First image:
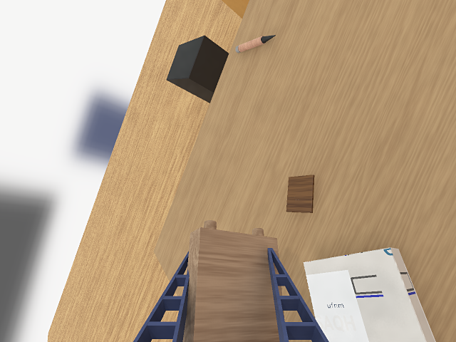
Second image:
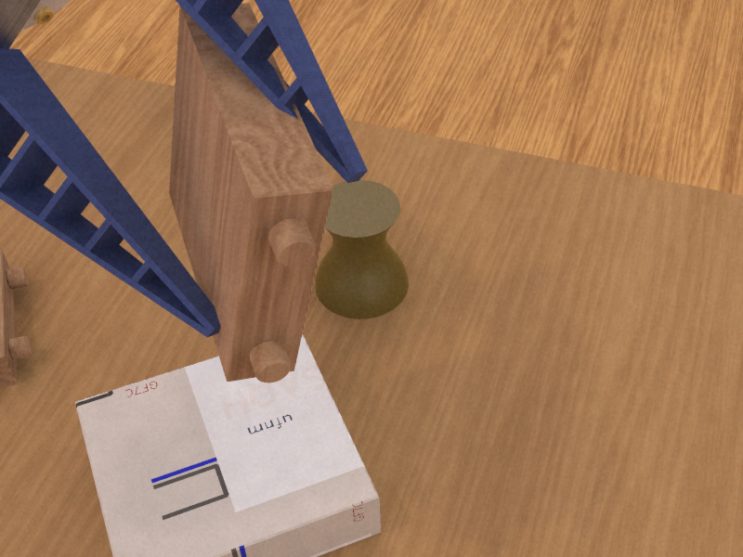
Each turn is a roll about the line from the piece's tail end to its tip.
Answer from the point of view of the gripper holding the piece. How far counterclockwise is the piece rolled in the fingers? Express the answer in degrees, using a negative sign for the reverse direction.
-31

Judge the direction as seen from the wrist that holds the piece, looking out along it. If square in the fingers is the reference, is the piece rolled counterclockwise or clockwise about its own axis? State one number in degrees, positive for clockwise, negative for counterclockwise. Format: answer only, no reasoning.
31
